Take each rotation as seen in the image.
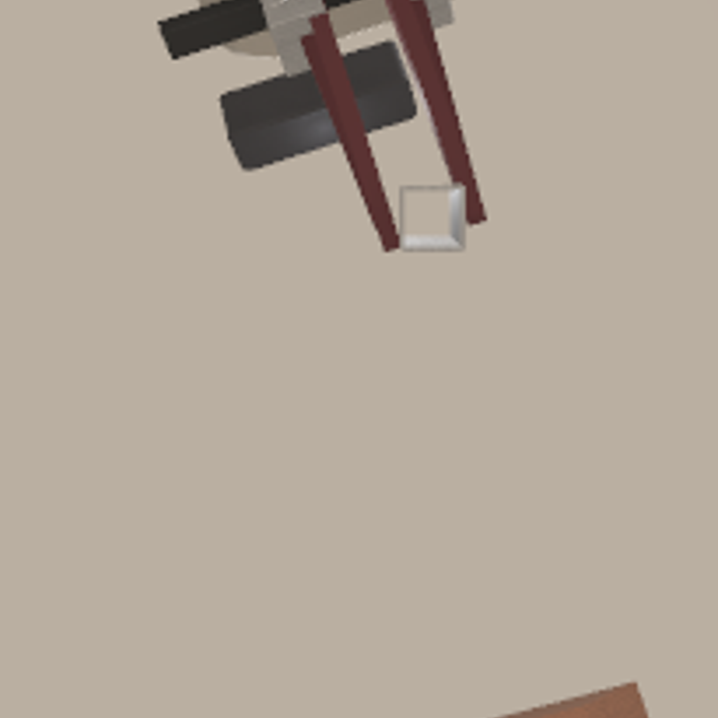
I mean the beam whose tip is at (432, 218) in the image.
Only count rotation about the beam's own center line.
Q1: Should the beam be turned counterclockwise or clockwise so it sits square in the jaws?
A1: counterclockwise
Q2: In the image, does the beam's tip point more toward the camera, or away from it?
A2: toward
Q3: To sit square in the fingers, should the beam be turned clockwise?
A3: no
